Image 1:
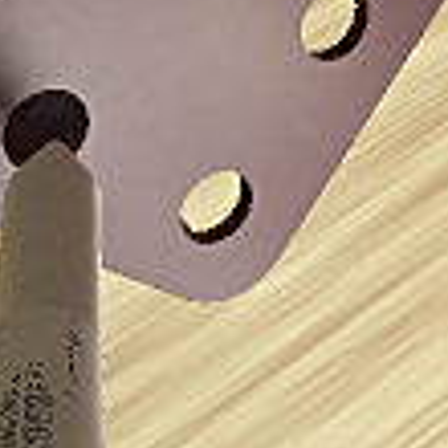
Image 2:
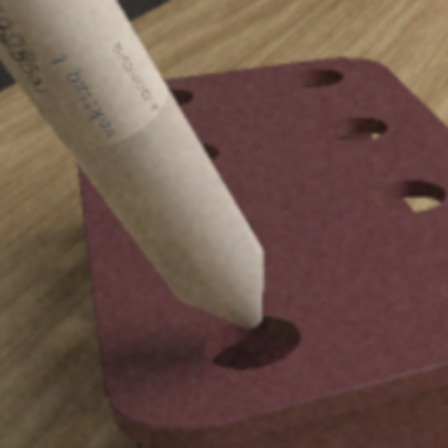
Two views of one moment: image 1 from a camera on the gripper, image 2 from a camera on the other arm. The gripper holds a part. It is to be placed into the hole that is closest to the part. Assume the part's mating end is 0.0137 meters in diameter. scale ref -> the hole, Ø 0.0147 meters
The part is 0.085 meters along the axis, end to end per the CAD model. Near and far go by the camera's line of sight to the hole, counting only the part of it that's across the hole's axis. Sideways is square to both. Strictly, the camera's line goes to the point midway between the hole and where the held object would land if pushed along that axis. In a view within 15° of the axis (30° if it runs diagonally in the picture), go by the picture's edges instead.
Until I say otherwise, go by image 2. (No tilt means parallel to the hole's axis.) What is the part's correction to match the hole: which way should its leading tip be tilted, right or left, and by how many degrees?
Left, 16 degrees
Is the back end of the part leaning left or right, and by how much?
Left, 16°
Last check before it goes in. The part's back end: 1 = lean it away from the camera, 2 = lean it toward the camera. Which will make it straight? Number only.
1
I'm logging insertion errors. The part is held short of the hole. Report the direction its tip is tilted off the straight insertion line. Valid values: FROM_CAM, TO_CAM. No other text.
FROM_CAM
